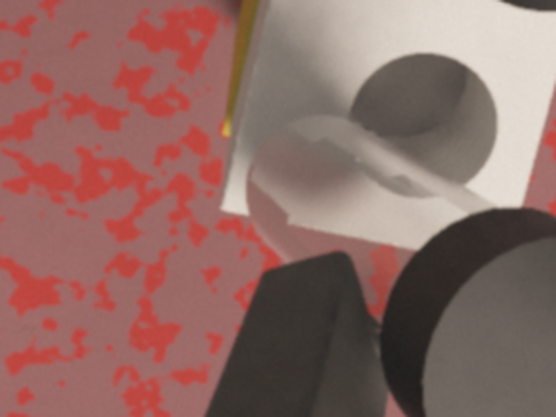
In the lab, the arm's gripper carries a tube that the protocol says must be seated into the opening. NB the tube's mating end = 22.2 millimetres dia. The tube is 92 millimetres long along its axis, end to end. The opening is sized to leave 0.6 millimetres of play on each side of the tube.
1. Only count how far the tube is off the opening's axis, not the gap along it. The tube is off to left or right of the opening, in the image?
Left

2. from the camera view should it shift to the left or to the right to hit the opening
to the right

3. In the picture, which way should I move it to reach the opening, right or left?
right

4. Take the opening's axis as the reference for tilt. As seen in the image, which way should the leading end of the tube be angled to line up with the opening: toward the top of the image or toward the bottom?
top

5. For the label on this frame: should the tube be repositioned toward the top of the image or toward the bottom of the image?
Top

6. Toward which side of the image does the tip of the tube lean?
Left
